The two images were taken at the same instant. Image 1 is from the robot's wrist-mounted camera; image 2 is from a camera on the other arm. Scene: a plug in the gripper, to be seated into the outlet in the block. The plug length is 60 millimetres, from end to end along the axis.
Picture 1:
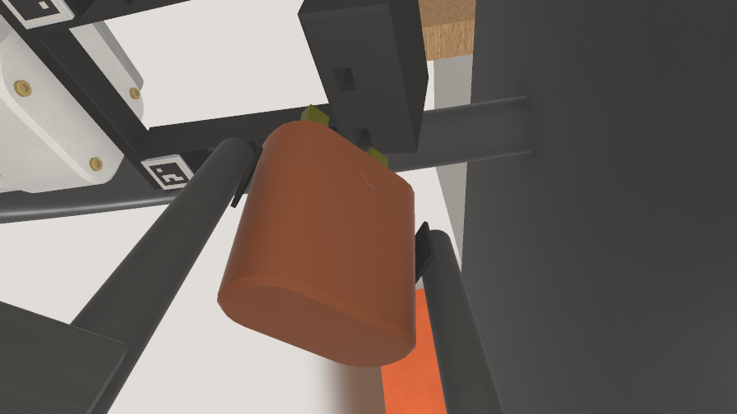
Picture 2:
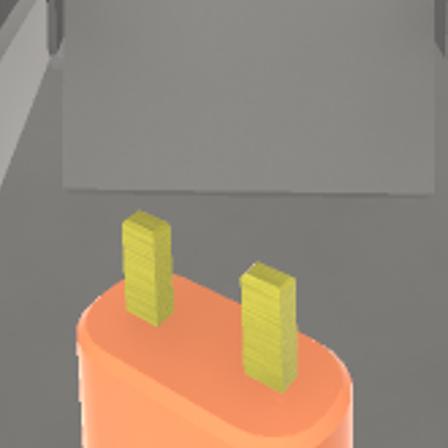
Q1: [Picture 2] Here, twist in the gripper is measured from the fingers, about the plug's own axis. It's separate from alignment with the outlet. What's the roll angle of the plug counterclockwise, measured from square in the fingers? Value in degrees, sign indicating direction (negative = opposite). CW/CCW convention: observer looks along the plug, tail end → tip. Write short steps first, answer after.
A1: Across its tip, its midline runs from [130, 213] to [287, 283]
Square in the fingers, that would run from [149, 202] to [267, 298]
So it's rolled about 16° clockwise
Final answer: -16

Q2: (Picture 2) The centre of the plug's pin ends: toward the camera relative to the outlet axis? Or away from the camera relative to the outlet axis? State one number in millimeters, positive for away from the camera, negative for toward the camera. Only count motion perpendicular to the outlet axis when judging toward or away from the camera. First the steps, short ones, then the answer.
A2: Picture 2: tip at [203, 246], outlet at [206, 176]
Picture 1: tip at [347, 135], outlet at [354, 110]
Let g be the gap along the axis, d the offset away from picture 2's camera, and s the offset to the right in picture 2
s ≈ -0.5 mm
In picture 2 it looks 9.3 mm out along the axis: 0.92 g - 0.38 d = 9.3
In picture 1 it looks 0.0 mm across the axis (right is positive): 0.9 d - 0.43 s = 0.0
Solving: g = 10.0 mm, d = -0.2 mm
Final answer: -0.2

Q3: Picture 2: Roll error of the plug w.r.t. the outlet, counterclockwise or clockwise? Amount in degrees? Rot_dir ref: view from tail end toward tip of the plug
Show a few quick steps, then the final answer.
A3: Across its tip, its midline runs from [130, 213] to [287, 283]
Matched to the outlet, that would run from [105, 247] to [301, 244]
So it's rolled about 36° counterclockwise
Final answer: 36° counterclockwise

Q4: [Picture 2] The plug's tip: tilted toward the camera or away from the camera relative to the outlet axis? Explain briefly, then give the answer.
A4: Tip at [203, 246]
20 mm back along its center line: [208, 372]
If it were straight, that would be at [203, 385]
The difference has a component of 11.5 px away from the camera
At about 4.43 px/mm, that's 11.5 / 4.43 = 2.6 mm
Its tail end leans asin(2.6 / 20) = 7° that way, so its tip points toward the camera
Final answer: Toward

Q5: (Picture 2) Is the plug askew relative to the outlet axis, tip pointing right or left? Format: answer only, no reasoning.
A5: Left

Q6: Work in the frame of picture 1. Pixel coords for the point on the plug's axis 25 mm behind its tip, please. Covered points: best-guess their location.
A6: [338, 201]

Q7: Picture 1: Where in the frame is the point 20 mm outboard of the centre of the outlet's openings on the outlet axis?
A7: [339, 159]

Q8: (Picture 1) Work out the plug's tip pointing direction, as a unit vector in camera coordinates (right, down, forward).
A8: [0.06, -0.76, 0.65]

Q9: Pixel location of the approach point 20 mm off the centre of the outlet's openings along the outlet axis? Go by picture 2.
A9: [206, 315]

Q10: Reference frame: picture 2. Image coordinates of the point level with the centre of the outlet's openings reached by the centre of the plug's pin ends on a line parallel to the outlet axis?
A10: [203, 177]

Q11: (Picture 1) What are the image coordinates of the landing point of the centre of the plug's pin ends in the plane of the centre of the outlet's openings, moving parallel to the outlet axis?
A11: [353, 111]

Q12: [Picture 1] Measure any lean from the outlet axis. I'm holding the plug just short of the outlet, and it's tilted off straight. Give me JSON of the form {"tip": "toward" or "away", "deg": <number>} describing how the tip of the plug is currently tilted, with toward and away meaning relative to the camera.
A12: {"tip": "away", "deg": 5}

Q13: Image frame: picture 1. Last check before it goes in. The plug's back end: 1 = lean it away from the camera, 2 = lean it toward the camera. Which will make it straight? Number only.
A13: 1
